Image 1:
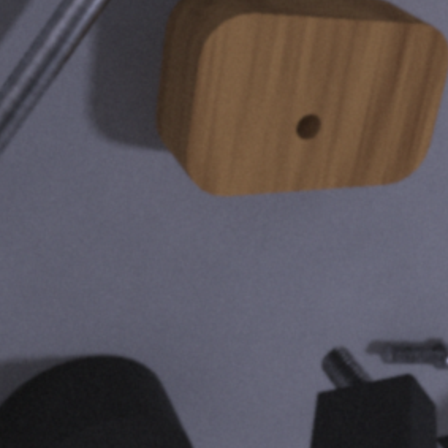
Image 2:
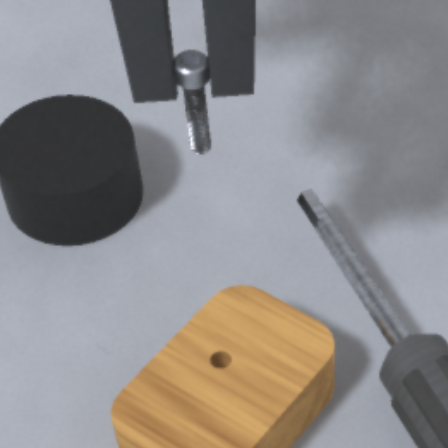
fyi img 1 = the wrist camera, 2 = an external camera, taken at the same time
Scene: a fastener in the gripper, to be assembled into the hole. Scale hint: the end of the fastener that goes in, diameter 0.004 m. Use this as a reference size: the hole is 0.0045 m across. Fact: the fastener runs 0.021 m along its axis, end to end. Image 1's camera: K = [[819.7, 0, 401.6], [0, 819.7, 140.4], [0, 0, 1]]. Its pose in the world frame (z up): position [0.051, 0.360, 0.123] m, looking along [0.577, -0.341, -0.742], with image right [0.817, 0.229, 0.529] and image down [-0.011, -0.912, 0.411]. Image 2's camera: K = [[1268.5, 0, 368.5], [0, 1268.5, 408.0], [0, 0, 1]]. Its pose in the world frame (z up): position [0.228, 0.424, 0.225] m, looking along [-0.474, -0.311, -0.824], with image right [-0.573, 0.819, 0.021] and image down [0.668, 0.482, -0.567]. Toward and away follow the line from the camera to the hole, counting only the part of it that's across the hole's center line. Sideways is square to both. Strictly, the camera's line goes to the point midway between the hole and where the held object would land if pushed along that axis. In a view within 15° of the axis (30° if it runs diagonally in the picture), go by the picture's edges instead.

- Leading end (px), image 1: x=335, y=358
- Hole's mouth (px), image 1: x=308, y=127
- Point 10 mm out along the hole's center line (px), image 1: x=337, y=153
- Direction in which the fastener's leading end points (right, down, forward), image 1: [-0.53, -0.41, 0.74]
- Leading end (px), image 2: x=201, y=147
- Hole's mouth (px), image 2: x=220, y=359
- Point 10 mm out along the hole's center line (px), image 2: x=217, y=329
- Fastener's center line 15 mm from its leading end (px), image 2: x=193, y=85
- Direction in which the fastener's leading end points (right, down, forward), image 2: [-0.02, 0.57, 0.82]
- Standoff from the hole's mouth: 41.1 mm
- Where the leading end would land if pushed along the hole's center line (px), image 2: x=217, y=288
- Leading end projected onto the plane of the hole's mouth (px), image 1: x=212, y=199

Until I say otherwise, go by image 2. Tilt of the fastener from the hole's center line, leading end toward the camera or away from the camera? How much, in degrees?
0.0 degrees

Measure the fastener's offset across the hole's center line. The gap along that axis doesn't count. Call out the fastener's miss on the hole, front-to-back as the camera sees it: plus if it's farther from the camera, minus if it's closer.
+19.0 mm

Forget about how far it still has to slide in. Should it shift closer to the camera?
Yes
